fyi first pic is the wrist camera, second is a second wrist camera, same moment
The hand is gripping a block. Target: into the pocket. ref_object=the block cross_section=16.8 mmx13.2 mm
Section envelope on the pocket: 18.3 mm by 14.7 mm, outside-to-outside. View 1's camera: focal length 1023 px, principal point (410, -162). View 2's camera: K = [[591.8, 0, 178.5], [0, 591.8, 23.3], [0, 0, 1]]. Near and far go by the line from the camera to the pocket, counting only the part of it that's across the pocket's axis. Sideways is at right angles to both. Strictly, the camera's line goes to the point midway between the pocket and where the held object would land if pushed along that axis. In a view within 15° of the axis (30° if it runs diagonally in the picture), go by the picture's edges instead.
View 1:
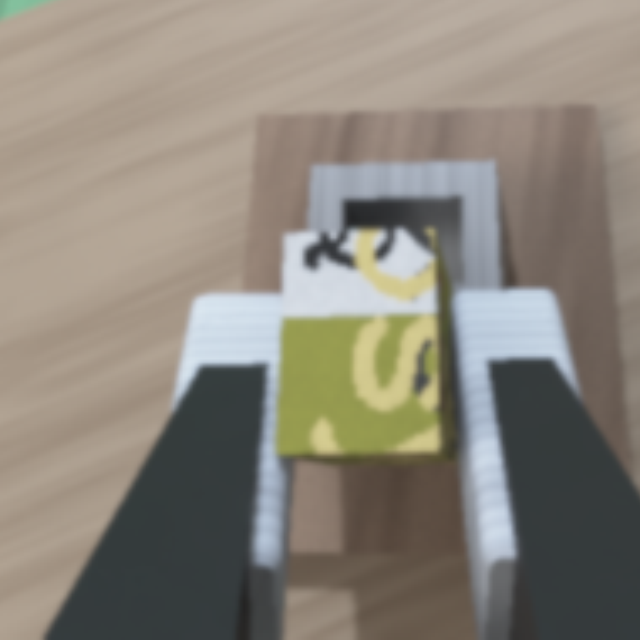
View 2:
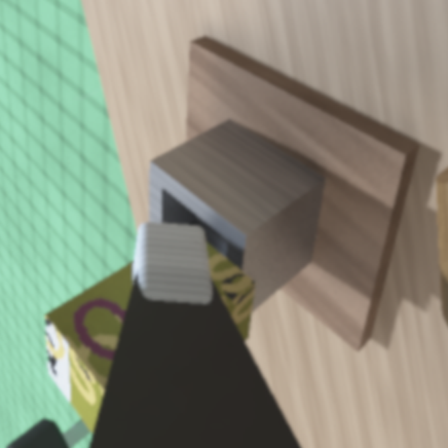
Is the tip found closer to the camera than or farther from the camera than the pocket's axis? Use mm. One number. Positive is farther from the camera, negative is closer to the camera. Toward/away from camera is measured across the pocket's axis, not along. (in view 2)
-5
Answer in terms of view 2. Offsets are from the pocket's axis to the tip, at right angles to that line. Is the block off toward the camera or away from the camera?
toward the camera
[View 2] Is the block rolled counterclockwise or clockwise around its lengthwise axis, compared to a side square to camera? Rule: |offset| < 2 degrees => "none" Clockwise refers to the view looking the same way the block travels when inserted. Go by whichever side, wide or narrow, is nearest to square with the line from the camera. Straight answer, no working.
counterclockwise
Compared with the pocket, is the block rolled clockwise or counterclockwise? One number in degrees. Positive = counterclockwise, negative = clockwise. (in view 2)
1
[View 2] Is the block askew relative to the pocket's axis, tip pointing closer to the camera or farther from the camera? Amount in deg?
1 degree farther
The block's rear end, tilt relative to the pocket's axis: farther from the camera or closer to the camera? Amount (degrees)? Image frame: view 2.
1 degree closer
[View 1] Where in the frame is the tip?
(394, 373)
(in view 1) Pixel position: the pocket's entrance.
(401, 278)
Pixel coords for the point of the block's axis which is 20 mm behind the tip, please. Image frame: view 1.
(372, 351)
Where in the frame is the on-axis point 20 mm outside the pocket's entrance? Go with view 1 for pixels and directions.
(375, 243)
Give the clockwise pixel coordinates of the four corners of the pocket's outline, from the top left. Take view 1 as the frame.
(342, 198), (462, 195), (466, 366), (335, 366)
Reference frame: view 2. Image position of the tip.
(217, 281)
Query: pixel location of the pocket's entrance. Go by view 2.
(191, 240)
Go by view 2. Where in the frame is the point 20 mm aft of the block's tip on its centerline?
(130, 343)
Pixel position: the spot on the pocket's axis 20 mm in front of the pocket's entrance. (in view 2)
(108, 296)
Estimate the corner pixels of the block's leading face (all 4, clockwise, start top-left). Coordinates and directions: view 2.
(188, 227), (255, 282), (249, 338), (185, 279)
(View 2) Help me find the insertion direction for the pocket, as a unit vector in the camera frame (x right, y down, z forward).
[0.74, -0.27, 0.61]
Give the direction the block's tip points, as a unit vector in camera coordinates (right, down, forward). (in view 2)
[0.75, -0.23, 0.62]
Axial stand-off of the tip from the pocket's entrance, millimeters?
3 mm
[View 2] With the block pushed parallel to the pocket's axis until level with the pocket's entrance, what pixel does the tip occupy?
(228, 272)
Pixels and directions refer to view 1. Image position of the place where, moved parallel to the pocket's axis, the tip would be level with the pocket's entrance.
(398, 376)
